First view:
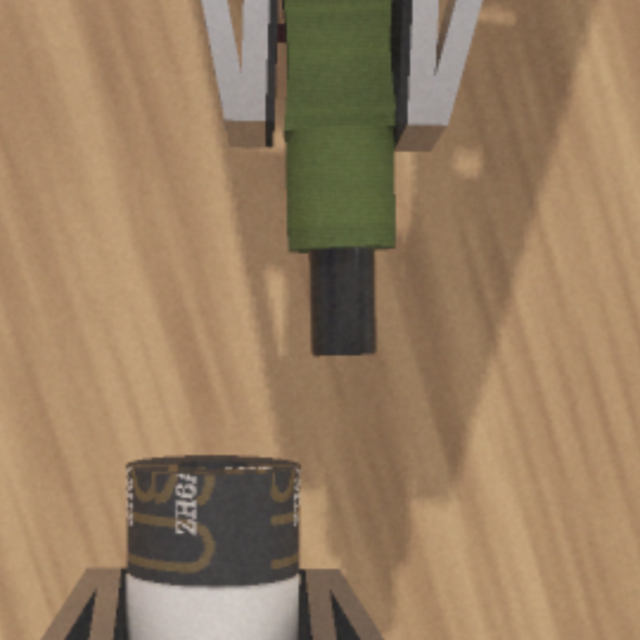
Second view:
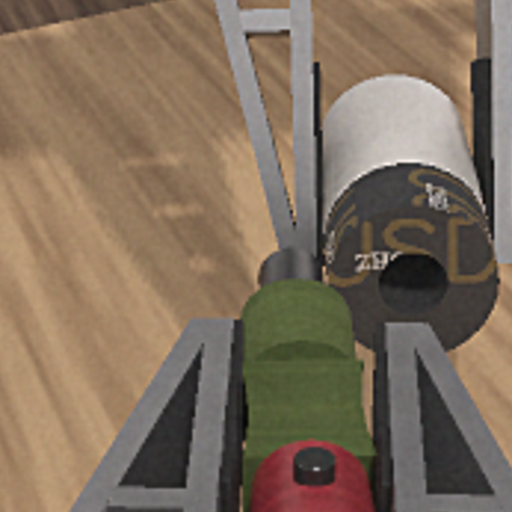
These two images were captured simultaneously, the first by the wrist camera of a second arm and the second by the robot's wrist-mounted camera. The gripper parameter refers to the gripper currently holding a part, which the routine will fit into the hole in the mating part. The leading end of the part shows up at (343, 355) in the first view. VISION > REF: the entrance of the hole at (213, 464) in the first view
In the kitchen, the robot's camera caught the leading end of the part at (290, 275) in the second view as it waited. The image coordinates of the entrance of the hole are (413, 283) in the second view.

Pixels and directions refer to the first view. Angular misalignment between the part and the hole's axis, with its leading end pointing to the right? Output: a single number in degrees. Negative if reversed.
2

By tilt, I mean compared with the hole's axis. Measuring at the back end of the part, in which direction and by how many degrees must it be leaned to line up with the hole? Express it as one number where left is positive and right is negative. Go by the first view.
-2°

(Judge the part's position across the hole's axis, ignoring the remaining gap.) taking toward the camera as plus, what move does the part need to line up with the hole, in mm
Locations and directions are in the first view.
-7.2 mm

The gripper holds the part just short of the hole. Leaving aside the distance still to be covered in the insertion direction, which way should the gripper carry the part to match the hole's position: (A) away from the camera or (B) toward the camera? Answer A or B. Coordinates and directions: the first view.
A

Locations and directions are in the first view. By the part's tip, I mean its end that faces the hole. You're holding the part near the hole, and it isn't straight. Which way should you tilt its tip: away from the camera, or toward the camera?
away

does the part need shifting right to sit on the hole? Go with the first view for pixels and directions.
no

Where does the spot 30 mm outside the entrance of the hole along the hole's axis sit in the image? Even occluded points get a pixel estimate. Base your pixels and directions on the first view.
(214, 191)

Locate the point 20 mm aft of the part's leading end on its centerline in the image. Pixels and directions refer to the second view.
(299, 374)

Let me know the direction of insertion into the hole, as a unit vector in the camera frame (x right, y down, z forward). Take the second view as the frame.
[0.00, -0.43, 0.90]

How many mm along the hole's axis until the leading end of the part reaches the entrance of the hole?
12.6 mm

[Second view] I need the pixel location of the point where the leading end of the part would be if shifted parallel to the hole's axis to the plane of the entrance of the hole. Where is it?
(289, 224)

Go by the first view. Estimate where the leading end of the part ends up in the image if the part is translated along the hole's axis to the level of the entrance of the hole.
(342, 473)

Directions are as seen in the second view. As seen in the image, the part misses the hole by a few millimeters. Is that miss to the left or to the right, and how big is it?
To the left, 13.2 mm

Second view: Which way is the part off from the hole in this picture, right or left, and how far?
Left, 13.2 mm

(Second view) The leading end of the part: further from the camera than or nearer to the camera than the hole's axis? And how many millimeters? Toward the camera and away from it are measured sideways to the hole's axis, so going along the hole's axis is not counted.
8.7 mm nearer

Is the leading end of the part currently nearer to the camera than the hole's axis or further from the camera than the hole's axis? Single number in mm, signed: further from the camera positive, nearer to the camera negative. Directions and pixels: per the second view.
-8.7
